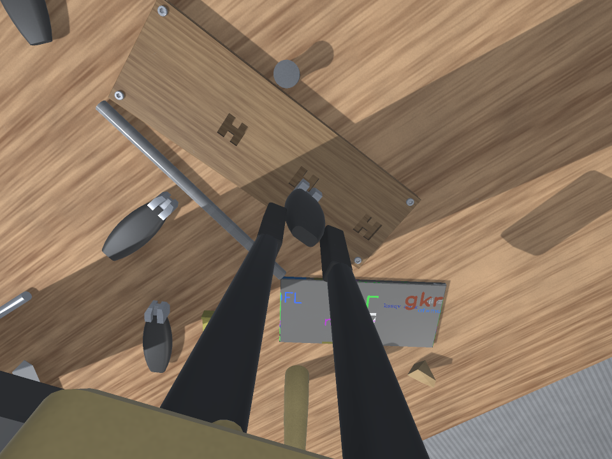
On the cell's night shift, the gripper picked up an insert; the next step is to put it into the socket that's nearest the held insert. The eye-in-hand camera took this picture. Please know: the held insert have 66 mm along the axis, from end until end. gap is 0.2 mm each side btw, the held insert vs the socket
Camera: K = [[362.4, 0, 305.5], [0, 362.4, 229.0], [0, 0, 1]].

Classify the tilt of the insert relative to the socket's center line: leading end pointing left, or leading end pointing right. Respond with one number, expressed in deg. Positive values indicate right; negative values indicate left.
0
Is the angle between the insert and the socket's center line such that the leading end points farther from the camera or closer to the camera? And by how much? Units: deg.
0 degrees
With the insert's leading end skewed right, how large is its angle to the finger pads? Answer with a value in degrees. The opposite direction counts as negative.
0
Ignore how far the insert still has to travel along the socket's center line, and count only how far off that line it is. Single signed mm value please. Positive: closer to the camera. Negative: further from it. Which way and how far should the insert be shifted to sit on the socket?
1.4
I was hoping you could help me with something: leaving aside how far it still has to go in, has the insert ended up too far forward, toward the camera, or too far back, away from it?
back
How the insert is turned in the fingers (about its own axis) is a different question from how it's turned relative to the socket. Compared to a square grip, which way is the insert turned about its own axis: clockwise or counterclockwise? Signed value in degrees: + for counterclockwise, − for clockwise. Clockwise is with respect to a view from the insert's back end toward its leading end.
-15
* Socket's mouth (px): x=303, y=181
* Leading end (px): x=305, y=192
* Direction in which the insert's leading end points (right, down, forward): [0.00, -0.38, 0.92]
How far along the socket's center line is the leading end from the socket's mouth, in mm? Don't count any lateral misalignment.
Unclear at this size: probably 10 to 35 mm. A closer look would help.
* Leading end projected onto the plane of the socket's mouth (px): x=305, y=183
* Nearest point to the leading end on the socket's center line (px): x=303, y=190
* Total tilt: 0 degrees
